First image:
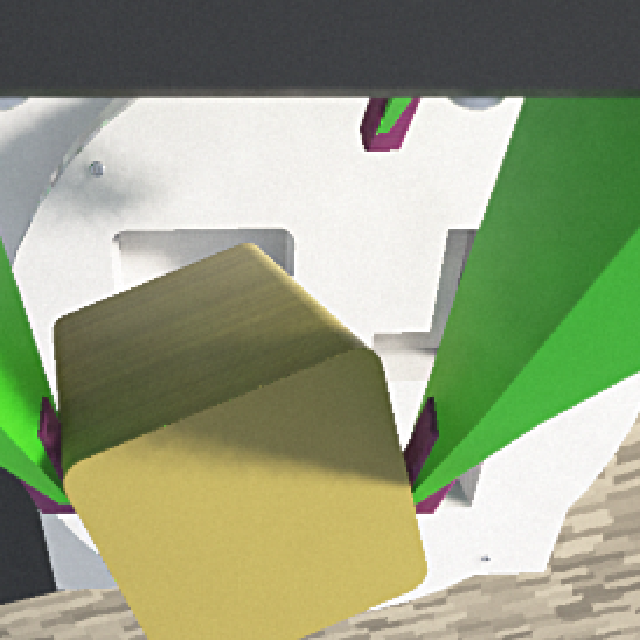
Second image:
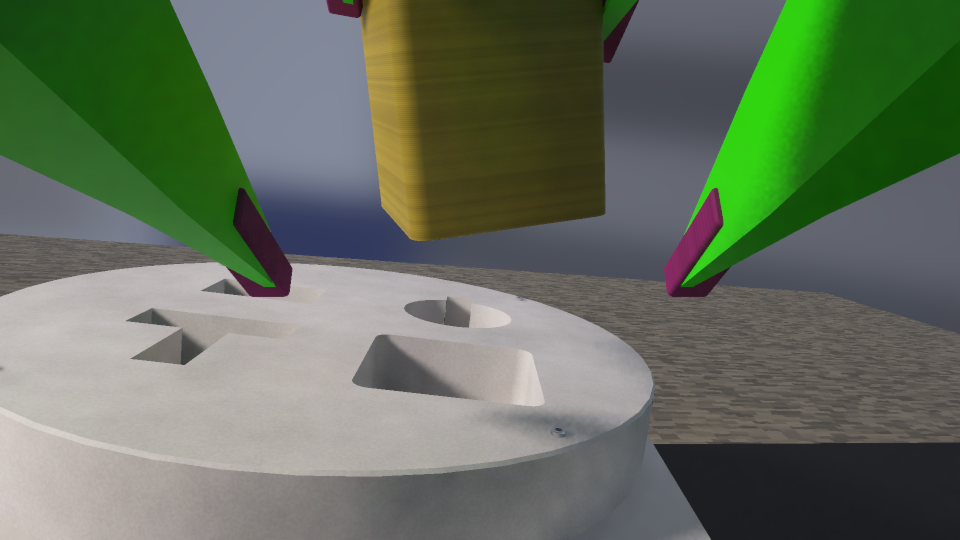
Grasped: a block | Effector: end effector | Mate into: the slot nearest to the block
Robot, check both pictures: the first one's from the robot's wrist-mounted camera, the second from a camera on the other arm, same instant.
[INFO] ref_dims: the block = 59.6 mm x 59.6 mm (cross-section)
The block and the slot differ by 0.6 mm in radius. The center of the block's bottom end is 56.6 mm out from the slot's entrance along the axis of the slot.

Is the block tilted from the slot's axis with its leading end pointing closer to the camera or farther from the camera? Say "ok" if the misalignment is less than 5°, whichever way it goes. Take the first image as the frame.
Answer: Farther
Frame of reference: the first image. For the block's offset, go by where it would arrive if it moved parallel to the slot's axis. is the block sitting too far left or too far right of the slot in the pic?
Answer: too far left
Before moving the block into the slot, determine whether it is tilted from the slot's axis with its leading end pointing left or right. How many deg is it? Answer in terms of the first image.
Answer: 11° left
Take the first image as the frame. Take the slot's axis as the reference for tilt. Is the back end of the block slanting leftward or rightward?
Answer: It slants rightward.
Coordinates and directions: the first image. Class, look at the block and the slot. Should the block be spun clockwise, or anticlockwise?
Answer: clockwise
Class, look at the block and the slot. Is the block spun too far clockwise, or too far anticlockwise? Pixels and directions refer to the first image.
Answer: anticlockwise
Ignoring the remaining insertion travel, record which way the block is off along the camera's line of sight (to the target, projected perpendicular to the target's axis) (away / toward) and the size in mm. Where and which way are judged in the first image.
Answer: Toward, 8.5 mm
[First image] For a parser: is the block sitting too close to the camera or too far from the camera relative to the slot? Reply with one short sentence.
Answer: It is too close to the camera.
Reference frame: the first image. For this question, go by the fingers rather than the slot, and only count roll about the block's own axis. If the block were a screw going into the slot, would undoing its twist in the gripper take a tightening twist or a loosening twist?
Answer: It would take a tightening twist of 18 degrees.
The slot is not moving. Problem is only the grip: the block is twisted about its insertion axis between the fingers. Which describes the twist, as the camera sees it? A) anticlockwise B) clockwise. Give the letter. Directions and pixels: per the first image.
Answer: A
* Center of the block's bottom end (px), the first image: [190, 377]
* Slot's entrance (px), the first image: [205, 315]
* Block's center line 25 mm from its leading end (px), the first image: [208, 414]
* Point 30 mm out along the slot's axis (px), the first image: [206, 357]
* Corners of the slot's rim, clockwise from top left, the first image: [108, 230], [296, 227], [288, 387], [126, 392]
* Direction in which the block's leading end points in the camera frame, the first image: [-0.24, -0.50, 0.83]
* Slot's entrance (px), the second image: [451, 365]
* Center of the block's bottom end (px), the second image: [485, 208]
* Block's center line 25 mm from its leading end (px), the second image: [479, 130]
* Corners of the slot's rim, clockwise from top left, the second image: [377, 333], [531, 350], [546, 408], [348, 385]
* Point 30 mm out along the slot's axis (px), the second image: [461, 282]
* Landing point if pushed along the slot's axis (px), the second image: [464, 375]
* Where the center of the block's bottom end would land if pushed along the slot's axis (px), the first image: [190, 292]
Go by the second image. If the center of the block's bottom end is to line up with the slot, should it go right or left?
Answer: Left
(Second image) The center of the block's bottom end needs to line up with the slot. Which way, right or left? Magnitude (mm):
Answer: 4.9 mm left
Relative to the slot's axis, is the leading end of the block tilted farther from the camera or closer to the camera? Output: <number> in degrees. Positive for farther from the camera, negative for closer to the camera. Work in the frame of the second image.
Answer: 8
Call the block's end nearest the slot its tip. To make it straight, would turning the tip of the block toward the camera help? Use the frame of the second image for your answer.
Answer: Yes
